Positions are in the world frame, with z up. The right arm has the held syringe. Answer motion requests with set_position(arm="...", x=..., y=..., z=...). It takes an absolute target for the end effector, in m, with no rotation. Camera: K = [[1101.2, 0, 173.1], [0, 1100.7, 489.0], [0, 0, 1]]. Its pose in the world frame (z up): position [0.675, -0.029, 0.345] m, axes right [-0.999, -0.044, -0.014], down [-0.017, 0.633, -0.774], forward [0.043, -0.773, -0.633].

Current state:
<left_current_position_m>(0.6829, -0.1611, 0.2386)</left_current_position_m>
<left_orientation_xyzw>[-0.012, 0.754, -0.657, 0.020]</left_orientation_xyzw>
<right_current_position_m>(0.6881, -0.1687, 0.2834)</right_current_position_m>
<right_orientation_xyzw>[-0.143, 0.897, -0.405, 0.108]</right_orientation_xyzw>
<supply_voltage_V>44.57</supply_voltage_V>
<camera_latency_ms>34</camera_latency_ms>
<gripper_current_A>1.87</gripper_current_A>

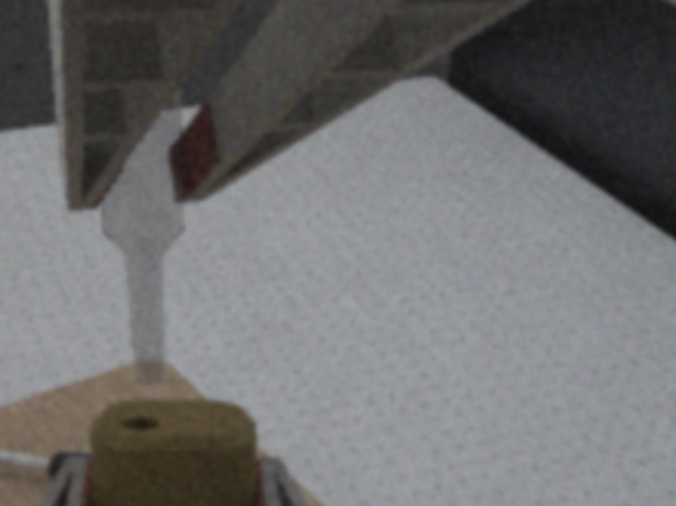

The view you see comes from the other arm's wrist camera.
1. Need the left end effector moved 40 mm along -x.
set_position(arm="left", x=0.6429, y=-0.1611, z=0.2386)
